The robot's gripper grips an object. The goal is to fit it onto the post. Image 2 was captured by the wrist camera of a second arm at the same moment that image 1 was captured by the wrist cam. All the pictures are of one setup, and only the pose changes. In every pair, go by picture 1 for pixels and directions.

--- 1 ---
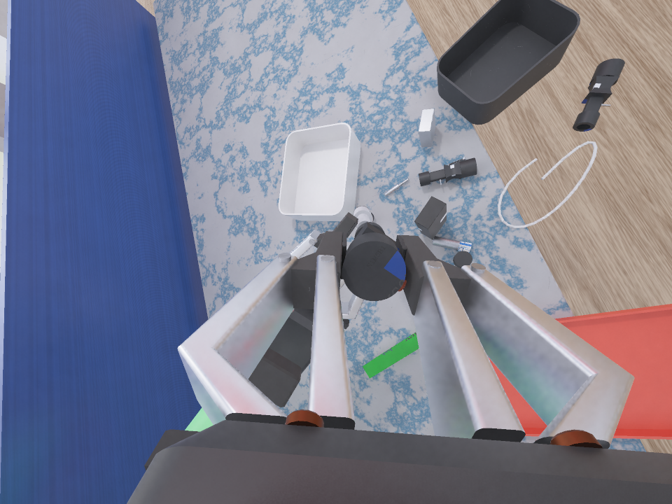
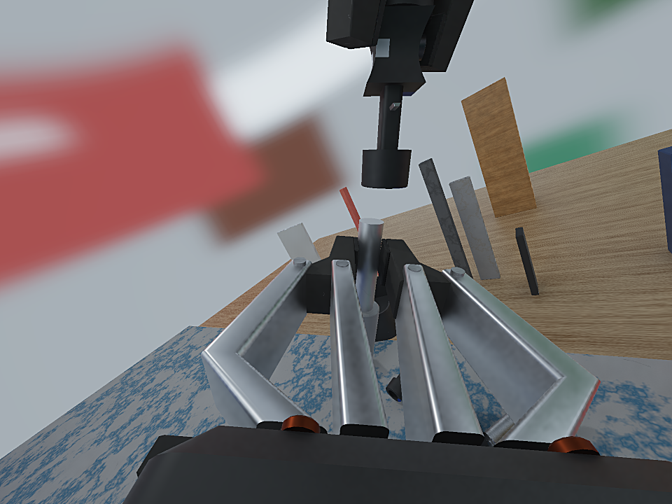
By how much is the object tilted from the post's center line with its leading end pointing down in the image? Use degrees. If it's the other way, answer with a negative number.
1.7
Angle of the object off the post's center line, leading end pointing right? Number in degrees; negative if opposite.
2.2
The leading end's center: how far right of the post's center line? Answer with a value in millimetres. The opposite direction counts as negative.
3

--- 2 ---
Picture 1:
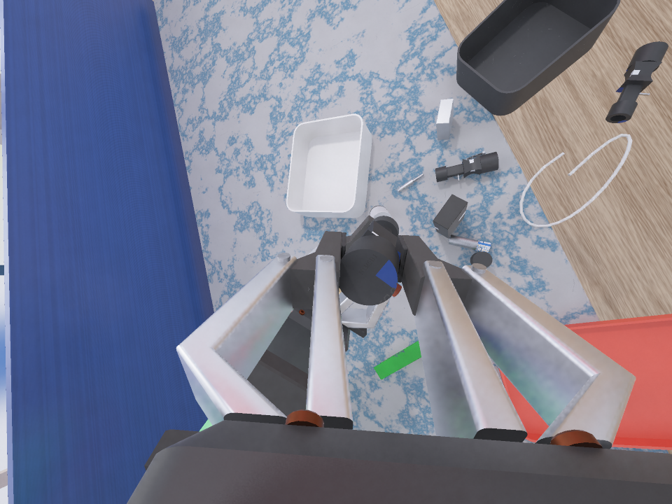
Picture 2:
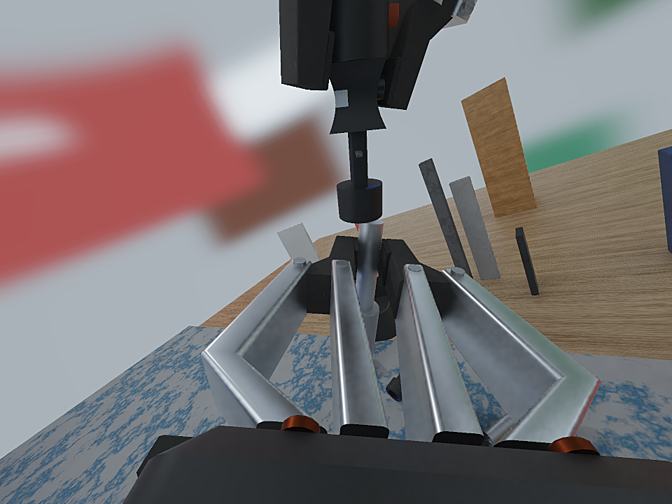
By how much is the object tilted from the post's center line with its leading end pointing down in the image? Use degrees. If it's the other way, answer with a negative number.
-2.0
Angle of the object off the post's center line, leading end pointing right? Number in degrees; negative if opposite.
10.7
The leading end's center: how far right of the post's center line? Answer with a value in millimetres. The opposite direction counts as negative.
-4

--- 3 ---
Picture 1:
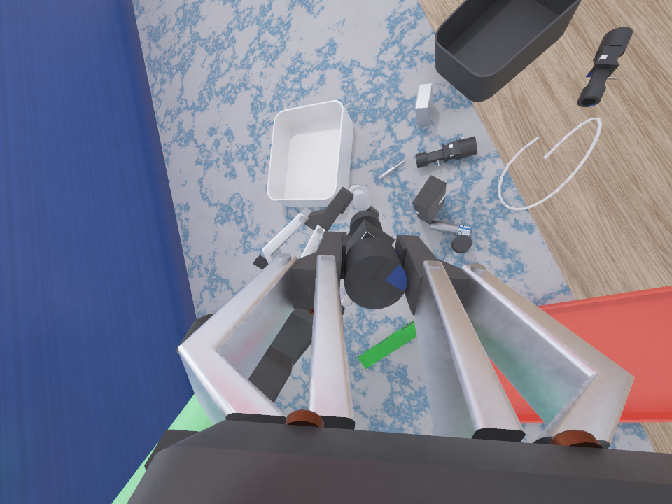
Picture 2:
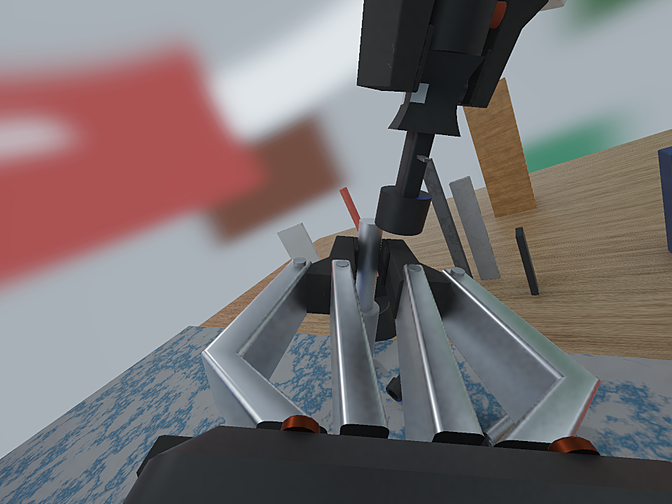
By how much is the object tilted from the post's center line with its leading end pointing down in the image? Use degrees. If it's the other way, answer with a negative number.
-6.7
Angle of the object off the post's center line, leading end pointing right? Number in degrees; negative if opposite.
0.7
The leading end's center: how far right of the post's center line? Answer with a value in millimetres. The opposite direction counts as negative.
2
